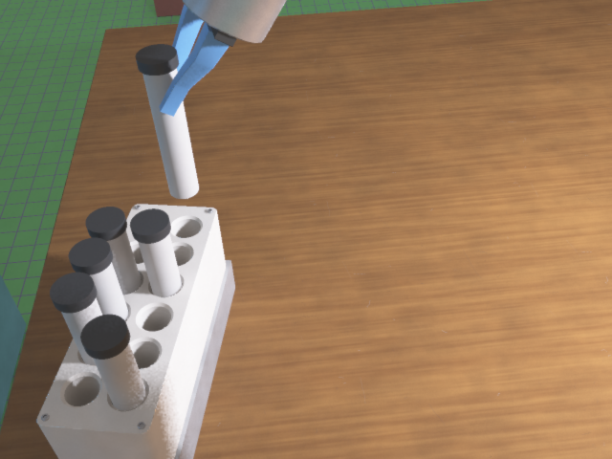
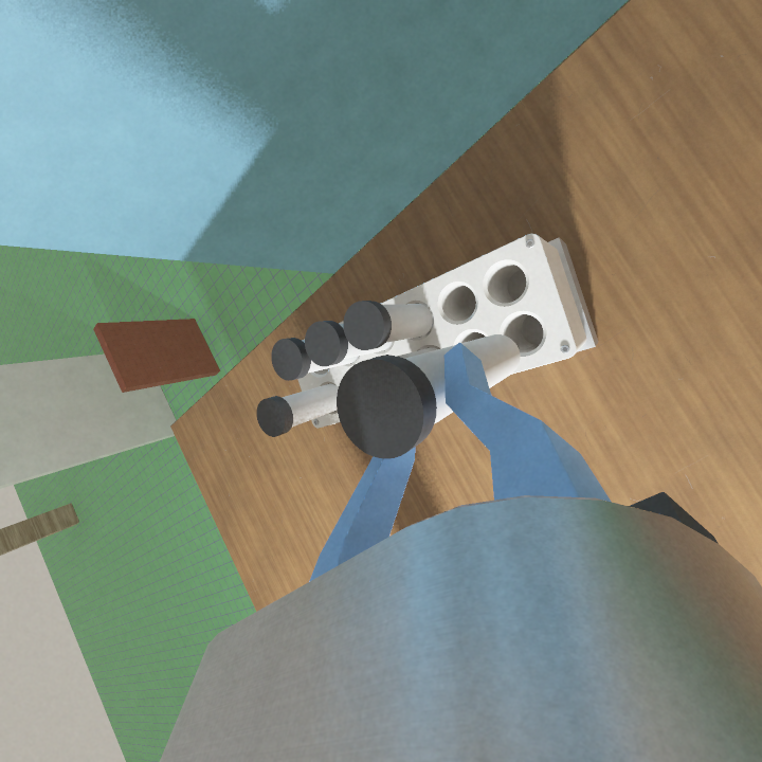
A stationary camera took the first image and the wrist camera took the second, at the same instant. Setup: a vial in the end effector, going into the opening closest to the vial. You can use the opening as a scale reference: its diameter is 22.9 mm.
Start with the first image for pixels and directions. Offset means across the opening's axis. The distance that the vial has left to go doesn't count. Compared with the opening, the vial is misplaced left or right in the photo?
Right
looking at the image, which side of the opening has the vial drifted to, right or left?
right
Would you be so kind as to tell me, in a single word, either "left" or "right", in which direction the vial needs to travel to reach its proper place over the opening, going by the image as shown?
left
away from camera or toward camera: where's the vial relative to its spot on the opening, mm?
toward camera, 7 mm
